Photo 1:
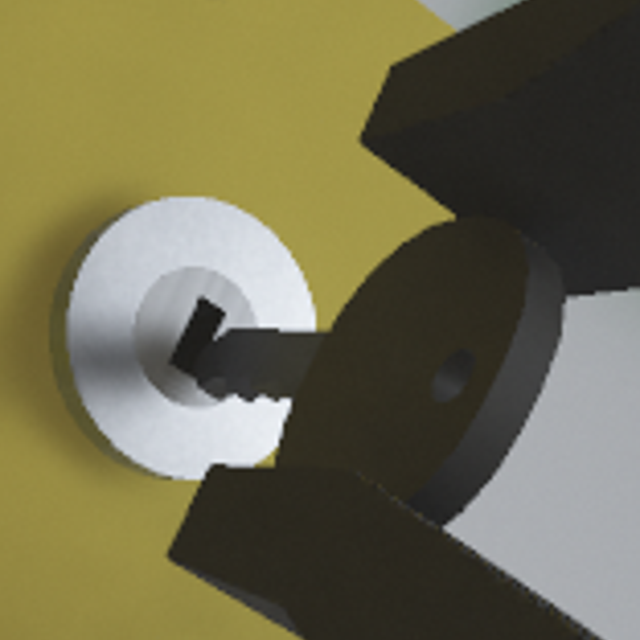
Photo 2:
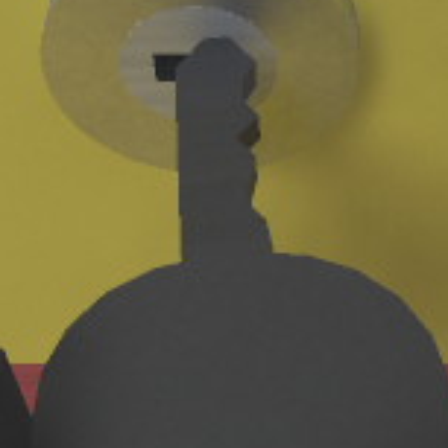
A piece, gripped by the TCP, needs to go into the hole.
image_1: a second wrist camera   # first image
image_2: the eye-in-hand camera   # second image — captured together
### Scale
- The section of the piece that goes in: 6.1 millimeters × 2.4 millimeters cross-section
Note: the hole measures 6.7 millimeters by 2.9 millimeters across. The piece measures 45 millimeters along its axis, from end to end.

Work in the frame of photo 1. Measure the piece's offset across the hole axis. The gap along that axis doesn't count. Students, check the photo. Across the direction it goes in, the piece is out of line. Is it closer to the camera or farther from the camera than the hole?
Farther

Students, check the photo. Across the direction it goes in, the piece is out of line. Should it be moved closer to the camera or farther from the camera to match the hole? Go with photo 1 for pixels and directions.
Closer

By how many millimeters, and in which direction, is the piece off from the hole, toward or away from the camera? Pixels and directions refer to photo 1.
0.6 mm away from the camera

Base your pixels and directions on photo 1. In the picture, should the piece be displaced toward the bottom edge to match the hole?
No

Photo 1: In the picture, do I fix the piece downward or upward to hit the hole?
Fix it upward in the picture.

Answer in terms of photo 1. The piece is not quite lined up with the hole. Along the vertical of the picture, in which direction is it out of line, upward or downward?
Downward

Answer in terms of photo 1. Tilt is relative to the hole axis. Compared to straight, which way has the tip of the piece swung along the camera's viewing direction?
Away from the camera

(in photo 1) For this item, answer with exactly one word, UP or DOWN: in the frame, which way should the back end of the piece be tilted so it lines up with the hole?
UP
